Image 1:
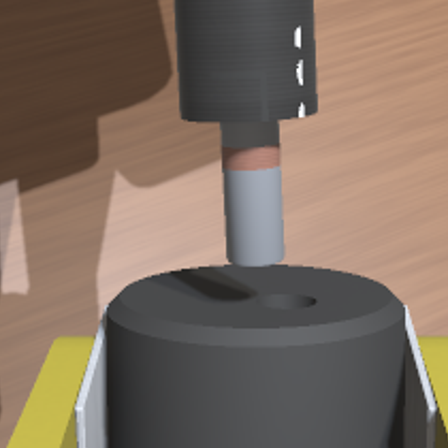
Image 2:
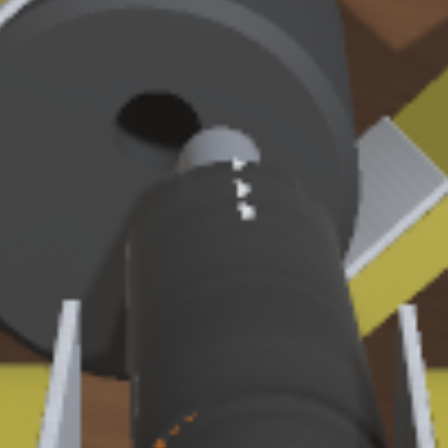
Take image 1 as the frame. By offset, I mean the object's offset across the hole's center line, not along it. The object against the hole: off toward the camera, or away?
toward the camera
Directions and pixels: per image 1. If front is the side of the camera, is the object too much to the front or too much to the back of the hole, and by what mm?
Too much to the front, 3.4 mm.
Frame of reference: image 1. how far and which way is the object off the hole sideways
3.2 mm left
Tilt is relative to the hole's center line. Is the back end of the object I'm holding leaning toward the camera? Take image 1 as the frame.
Yes.
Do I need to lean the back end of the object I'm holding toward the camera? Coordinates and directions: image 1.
No.
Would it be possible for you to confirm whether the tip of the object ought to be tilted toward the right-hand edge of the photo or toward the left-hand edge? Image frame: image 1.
It ought to be tilted toward the left-hand edge.
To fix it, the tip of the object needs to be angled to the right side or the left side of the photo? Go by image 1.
It needs to be angled to the left side.
